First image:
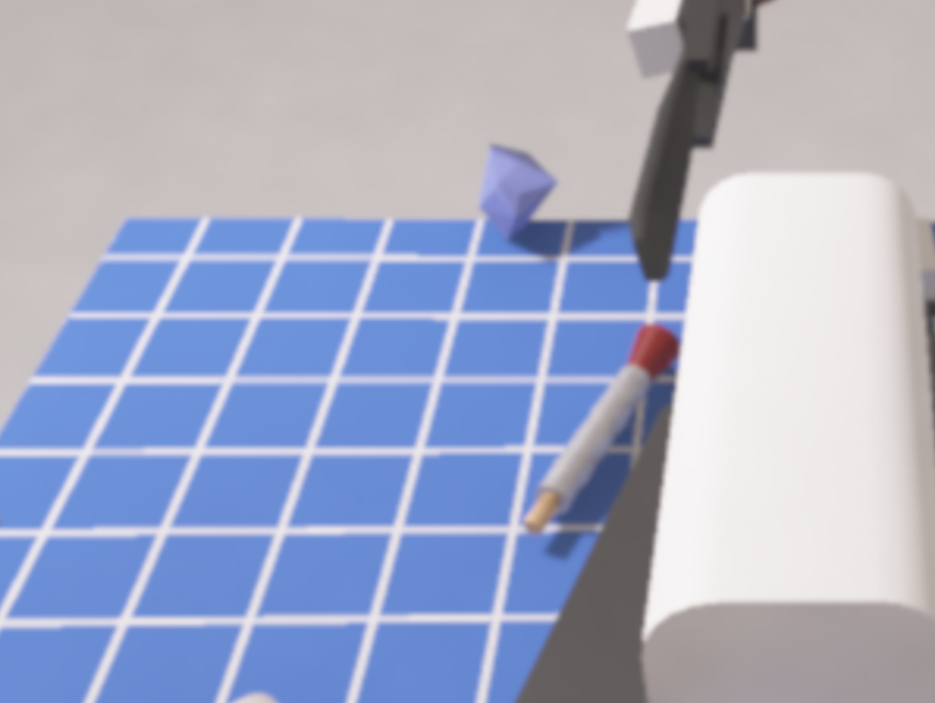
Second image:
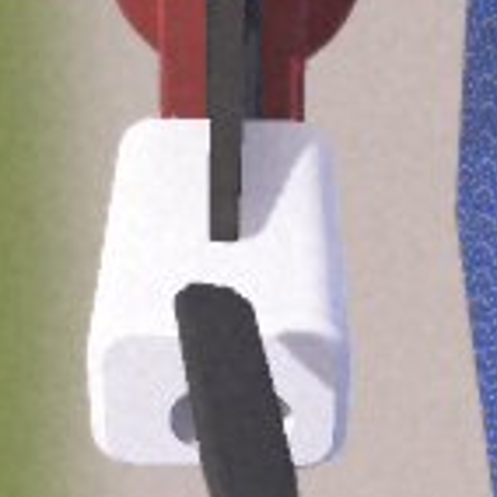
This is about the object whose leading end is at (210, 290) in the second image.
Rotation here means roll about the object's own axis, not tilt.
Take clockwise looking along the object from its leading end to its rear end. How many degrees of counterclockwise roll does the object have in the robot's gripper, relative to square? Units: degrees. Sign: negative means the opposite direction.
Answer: 15
